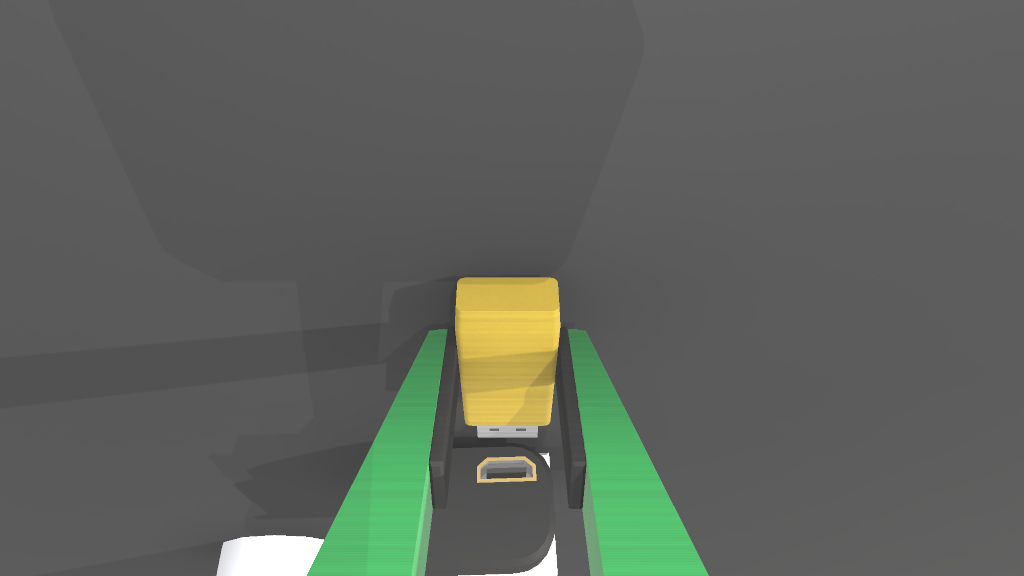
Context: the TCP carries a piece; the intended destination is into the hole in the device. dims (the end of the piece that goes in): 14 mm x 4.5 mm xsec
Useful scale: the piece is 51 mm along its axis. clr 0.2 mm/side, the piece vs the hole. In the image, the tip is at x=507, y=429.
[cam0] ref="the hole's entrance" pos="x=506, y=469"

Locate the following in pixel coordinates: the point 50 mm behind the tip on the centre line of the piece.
x=507, y=296
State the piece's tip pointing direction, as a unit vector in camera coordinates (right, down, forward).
[0.00, 0.64, 0.77]
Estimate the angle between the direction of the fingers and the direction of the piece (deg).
71°
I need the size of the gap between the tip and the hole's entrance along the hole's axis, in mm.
31.2 mm
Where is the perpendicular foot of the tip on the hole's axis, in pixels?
x=507, y=429
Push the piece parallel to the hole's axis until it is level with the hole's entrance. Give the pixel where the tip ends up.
x=506, y=469
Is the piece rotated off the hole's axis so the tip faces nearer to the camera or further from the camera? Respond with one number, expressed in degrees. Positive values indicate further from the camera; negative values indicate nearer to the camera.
-7
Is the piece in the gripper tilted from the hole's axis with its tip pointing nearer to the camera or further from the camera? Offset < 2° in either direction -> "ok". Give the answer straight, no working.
Nearer
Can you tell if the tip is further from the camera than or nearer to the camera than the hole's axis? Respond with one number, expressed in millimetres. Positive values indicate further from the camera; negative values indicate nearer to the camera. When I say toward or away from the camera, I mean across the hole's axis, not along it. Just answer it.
0.0
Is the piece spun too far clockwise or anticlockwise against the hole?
clockwise
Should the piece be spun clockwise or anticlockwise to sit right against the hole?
anticlockwise
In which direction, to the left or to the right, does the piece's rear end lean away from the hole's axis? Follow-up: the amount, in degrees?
Left, 1°
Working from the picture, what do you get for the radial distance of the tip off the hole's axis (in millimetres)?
0.0 mm
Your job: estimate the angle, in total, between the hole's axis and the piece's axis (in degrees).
7°
